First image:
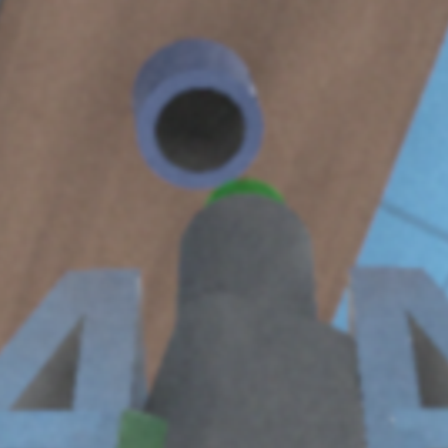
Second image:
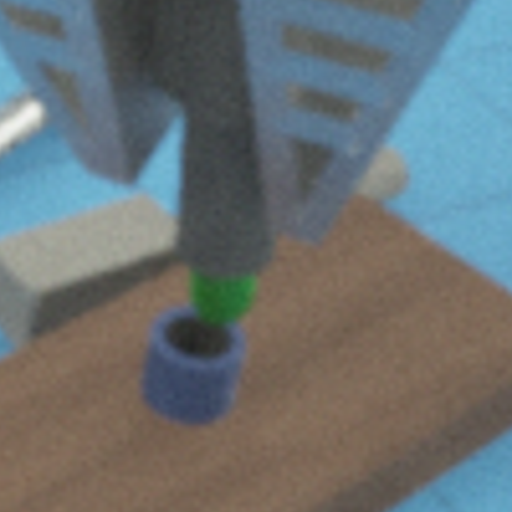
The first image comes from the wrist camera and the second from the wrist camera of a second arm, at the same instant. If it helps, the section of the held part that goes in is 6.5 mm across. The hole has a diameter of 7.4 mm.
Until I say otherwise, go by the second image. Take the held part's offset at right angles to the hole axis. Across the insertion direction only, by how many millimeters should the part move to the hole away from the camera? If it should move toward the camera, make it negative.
+4.2 mm
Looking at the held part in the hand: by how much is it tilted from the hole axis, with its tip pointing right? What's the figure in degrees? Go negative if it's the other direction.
6.3
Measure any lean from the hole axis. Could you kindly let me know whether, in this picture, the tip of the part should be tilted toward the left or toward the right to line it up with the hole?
The tip should be tilted toward the left.
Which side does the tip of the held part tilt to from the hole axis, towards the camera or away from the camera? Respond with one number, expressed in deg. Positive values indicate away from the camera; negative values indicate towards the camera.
1.4
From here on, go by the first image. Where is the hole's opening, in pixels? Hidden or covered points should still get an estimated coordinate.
[200, 130]
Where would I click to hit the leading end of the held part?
[244, 207]
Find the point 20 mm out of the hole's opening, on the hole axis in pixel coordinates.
[223, 231]
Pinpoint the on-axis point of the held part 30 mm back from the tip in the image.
[247, 418]
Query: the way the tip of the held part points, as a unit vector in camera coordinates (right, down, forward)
[0.05, -0.47, 0.88]
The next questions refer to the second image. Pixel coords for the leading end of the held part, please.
[220, 309]
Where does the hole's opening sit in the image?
[198, 336]
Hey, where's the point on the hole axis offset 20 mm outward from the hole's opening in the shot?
[231, 182]
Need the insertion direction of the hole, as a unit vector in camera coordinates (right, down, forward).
[-0.12, 0.78, 0.61]
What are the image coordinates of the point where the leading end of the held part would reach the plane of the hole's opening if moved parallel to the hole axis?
[208, 365]
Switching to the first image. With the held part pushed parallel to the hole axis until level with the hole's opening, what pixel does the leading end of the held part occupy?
[235, 170]
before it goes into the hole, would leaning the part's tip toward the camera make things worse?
yes
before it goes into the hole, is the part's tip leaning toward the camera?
yes
